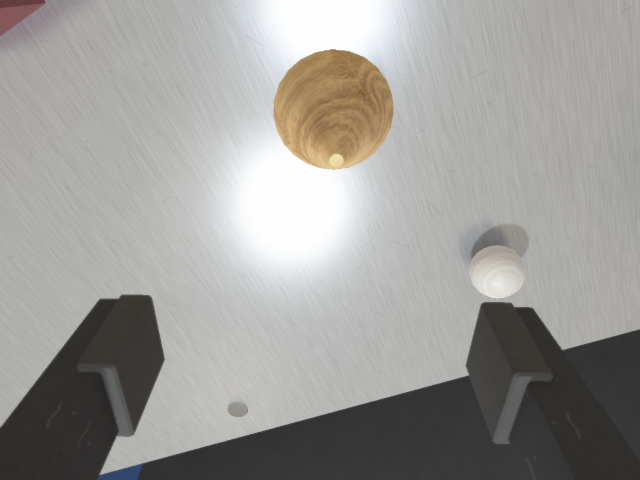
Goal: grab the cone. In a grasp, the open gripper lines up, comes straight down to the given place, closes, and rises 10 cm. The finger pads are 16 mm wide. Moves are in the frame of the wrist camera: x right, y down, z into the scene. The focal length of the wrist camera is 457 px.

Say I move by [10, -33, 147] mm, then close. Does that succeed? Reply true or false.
false

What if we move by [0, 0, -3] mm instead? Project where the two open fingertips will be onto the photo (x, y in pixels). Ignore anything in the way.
[154, 331] and [477, 338]

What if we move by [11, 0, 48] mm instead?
[246, 299] and [455, 303]

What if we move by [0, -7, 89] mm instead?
[236, 269] and [399, 273]

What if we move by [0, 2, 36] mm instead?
[203, 312] and [431, 317]
